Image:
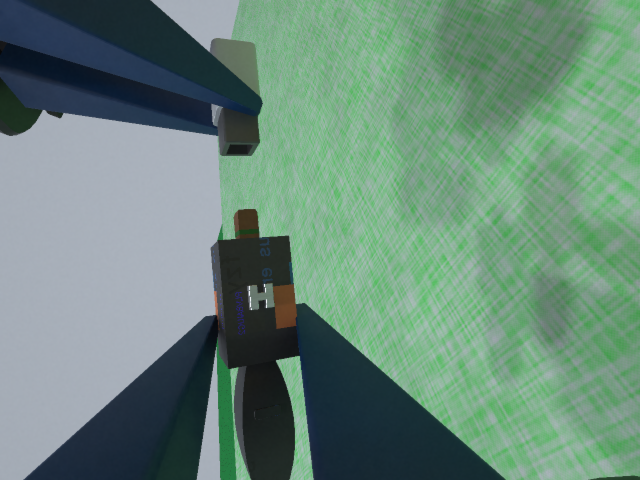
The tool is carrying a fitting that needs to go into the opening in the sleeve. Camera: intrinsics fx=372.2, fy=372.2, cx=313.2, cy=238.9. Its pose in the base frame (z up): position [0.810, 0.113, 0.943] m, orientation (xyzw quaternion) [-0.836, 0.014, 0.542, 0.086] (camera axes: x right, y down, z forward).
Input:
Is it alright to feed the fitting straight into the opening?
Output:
Yes. It's lined up and straight, so push it straight in.
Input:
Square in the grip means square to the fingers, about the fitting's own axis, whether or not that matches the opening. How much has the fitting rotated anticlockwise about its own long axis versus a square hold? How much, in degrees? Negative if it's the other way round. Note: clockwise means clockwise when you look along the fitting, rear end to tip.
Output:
-17
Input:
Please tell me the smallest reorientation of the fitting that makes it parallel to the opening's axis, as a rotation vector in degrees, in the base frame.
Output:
[0, 0, 0]
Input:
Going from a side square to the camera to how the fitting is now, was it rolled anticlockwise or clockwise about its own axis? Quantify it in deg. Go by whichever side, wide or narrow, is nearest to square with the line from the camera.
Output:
11° clockwise
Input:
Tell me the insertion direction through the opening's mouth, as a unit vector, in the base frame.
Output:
[0.00, 0.98, 0.19]
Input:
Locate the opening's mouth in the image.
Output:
(239, 149)
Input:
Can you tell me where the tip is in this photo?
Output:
(244, 211)
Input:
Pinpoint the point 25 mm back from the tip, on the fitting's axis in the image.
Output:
(251, 284)
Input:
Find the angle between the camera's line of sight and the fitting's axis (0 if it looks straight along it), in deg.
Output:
80
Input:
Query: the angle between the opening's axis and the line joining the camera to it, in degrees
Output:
71
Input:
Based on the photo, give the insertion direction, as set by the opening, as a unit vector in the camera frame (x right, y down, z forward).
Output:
[-0.10, -0.99, 0.08]
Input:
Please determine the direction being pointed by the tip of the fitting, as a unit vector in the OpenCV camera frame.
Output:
[-0.10, -0.99, 0.08]
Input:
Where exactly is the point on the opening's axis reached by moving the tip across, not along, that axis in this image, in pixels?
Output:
(244, 211)
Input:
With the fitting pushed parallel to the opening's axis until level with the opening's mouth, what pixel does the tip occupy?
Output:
(239, 149)
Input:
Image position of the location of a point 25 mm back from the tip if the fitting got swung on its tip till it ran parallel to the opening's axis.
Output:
(251, 284)
